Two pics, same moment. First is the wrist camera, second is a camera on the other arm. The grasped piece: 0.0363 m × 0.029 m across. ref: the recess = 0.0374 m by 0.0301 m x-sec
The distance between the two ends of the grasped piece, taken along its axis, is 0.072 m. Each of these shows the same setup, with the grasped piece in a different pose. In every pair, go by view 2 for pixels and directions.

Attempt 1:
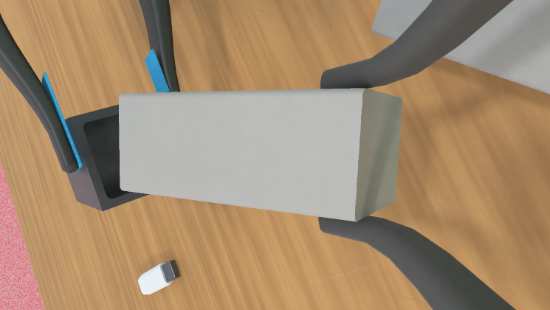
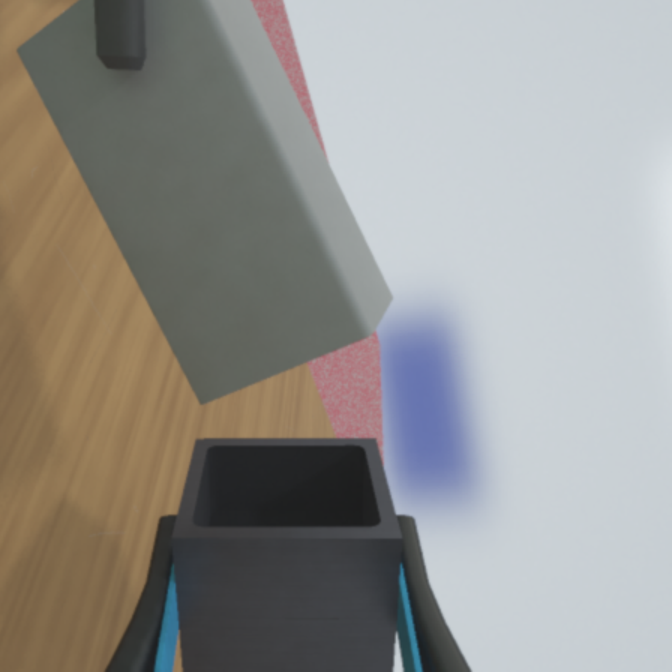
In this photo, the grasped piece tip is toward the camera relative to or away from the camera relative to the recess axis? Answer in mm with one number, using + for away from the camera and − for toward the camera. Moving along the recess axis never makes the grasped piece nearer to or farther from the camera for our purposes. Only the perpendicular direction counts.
-2.2

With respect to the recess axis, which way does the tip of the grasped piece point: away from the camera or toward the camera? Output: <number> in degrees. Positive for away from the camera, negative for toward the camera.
-13

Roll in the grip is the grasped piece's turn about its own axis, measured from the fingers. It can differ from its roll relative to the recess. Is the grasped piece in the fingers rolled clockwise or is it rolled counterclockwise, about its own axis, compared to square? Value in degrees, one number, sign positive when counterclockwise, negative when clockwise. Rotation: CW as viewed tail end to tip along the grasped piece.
2
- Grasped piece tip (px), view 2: (301, 349)
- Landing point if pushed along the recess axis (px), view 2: (300, 488)
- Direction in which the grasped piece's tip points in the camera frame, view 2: [0.45, 0.89, 0.09]
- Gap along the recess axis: 32.2 mm

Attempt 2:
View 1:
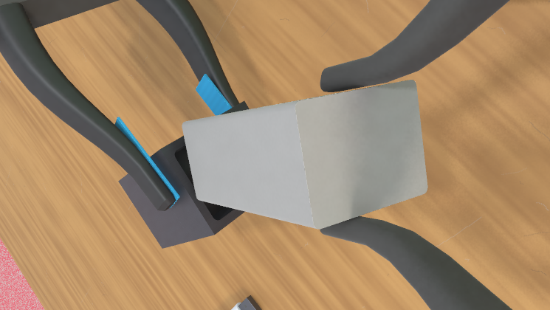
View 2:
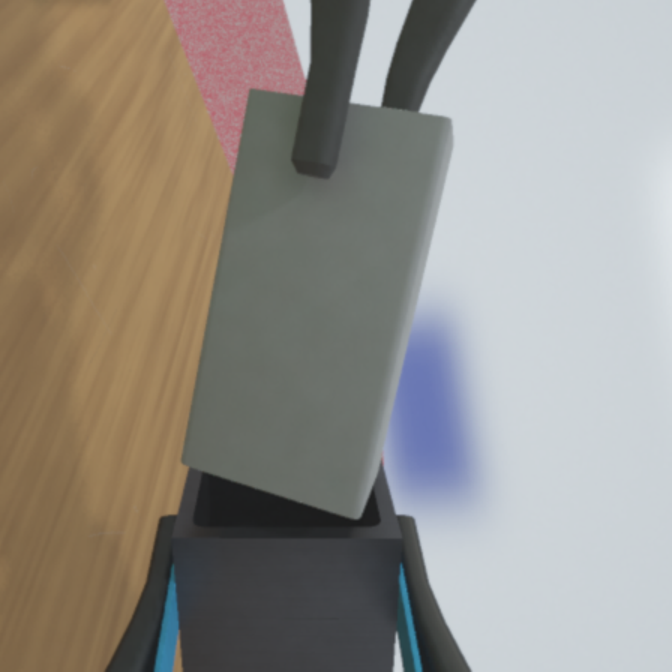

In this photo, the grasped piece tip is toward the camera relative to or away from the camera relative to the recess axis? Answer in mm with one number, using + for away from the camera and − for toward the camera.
-3.4

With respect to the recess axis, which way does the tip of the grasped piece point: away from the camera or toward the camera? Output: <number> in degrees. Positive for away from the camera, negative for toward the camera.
-11

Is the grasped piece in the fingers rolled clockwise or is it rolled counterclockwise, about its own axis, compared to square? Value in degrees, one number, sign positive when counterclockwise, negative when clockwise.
11
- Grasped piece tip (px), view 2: (284, 466)
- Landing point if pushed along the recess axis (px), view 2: (285, 491)
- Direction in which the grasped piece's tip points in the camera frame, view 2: [-0.19, 0.97, 0.14]
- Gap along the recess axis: 6.0 mm

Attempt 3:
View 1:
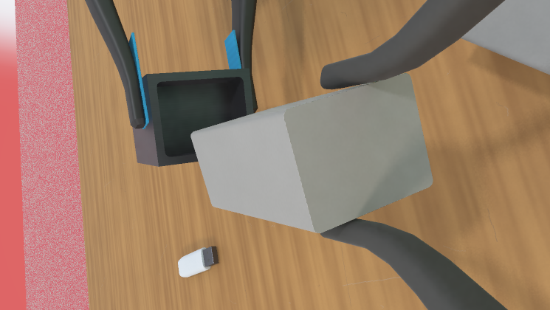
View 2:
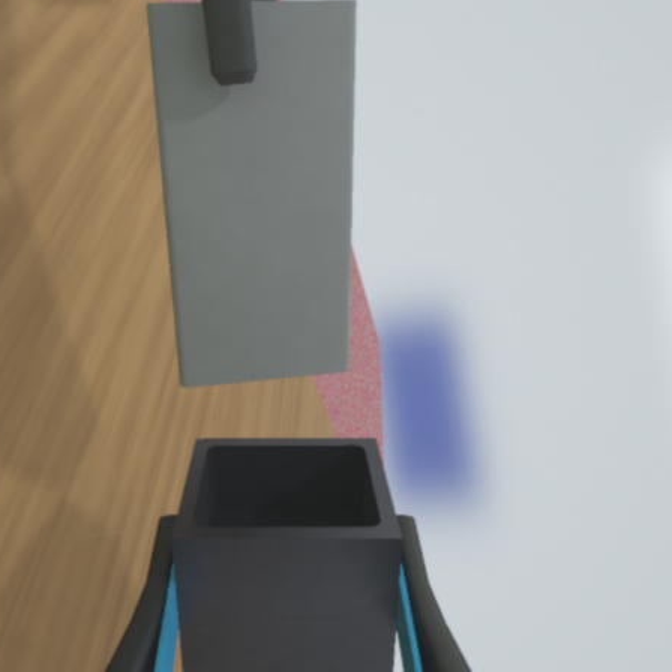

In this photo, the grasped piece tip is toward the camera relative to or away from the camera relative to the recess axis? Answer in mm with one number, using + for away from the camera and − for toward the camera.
17.3

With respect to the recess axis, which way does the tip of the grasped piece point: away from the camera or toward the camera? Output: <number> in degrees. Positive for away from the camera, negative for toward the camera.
2

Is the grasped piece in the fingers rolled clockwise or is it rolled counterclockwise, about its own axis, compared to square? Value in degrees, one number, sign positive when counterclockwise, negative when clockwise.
17
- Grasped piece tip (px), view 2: (257, 351)
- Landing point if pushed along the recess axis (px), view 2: (259, 440)
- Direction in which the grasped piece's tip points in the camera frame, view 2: [0.03, 0.93, 0.37]
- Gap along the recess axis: 23.5 mm

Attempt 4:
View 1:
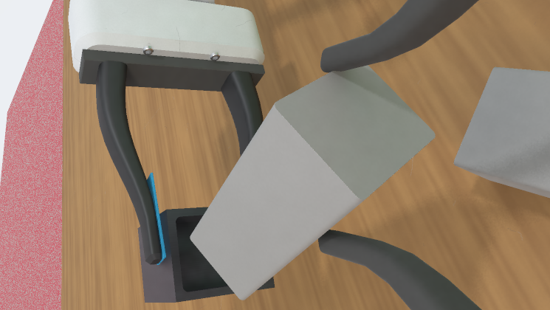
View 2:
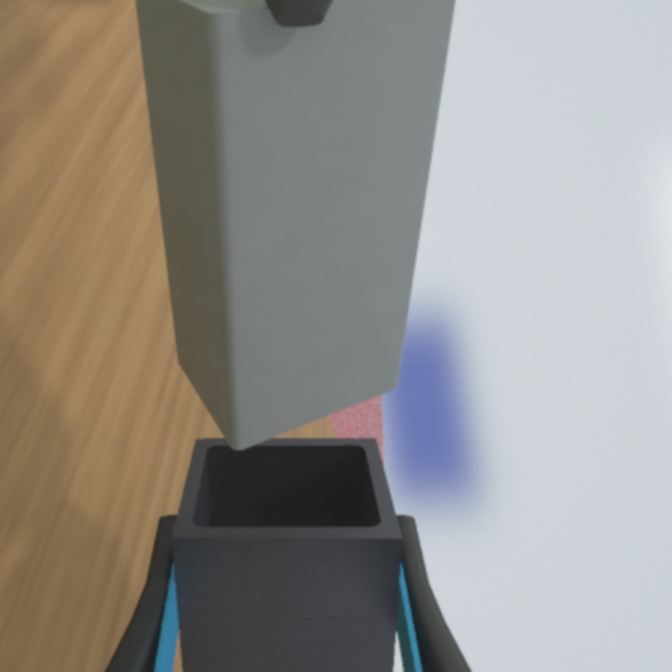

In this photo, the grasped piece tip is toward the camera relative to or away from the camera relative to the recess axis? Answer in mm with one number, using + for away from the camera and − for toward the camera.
-0.3

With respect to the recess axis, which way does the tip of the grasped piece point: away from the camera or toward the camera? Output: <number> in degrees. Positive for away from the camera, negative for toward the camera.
17

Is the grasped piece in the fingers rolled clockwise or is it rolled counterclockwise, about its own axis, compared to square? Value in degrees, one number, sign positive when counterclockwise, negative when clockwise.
29
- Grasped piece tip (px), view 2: (284, 372)
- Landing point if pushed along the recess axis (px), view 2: (285, 482)
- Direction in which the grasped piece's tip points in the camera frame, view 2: [0.01, 0.81, 0.59]
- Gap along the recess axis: 26.3 mm

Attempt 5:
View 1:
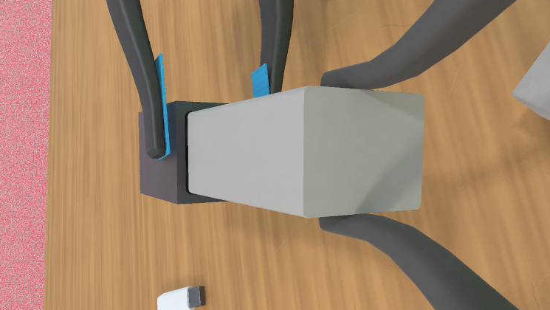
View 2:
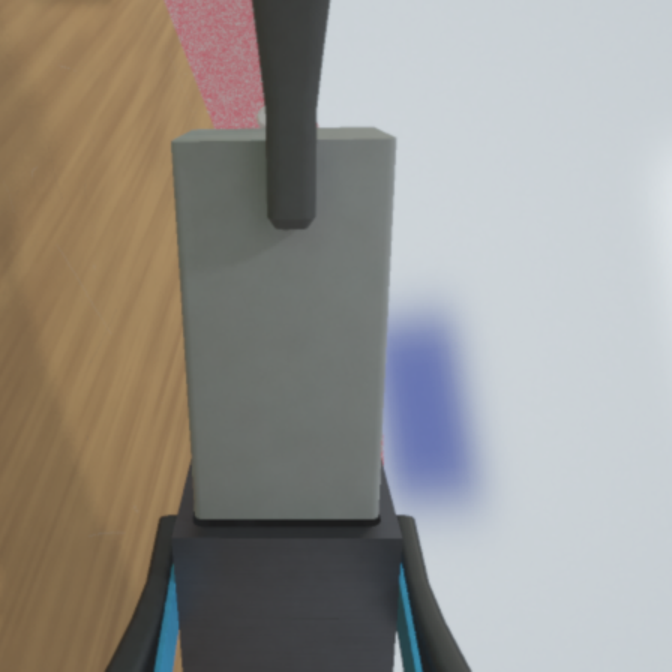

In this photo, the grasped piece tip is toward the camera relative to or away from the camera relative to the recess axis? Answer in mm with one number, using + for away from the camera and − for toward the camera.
0.0

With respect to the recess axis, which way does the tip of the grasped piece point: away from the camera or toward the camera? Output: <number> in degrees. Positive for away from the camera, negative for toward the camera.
0

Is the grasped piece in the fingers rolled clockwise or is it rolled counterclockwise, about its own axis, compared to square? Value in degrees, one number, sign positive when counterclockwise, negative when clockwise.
0
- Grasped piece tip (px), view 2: (285, 476)
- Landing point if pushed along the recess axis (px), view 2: (286, 481)
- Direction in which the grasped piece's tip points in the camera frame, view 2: [0.02, 0.94, 0.34]
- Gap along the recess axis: 1.4 mm

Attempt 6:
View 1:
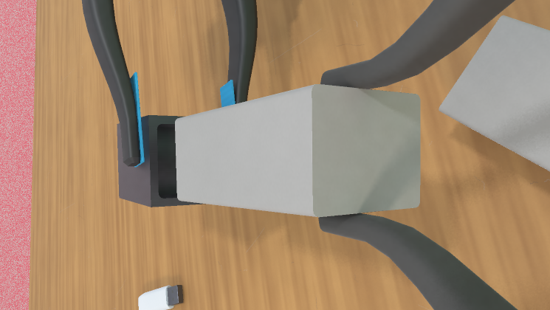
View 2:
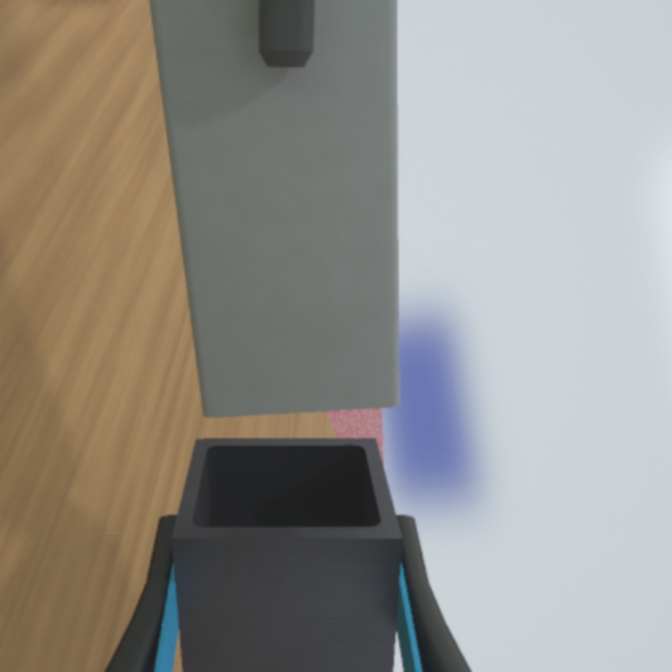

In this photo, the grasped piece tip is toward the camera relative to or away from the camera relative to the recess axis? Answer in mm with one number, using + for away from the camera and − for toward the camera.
-0.6

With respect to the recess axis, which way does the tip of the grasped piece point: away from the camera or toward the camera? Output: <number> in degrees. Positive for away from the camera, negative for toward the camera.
1

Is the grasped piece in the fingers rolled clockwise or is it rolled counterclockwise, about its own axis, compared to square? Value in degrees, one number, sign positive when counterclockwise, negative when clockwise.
0
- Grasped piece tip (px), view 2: (298, 376)
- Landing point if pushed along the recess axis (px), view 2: (298, 483)
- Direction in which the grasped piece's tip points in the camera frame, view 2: [0.08, 0.93, 0.36]
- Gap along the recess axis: 25.4 mm
